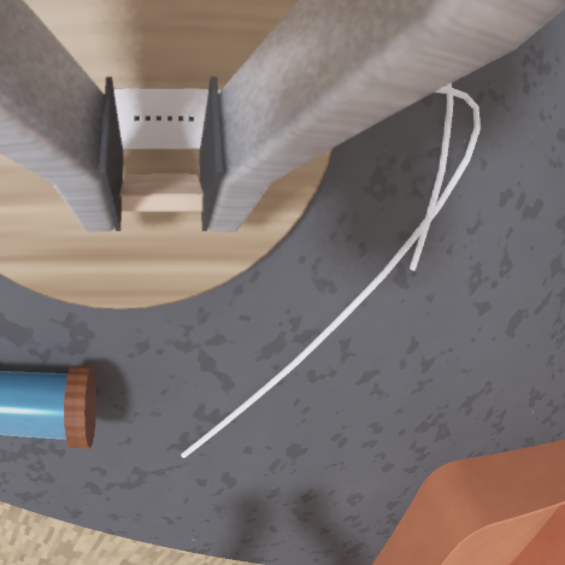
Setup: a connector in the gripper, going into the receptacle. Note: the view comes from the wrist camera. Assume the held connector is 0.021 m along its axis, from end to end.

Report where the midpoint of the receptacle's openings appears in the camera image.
(164, 118)

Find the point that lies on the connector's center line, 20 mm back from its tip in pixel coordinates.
(161, 201)

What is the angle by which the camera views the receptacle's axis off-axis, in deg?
4.4 degrees

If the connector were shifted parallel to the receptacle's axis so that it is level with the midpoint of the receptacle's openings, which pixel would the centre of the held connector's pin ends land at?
(160, 173)

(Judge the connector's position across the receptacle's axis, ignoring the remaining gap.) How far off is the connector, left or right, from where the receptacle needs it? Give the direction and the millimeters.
1.0 mm left

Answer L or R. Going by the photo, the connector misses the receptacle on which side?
L

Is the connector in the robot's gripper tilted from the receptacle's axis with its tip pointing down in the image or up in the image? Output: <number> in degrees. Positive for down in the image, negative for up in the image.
-3.7

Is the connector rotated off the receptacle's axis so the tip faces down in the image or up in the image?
up

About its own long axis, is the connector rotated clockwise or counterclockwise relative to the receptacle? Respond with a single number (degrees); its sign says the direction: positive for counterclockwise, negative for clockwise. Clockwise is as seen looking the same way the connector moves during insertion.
0.0

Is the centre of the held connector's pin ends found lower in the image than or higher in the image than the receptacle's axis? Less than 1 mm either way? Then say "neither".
lower
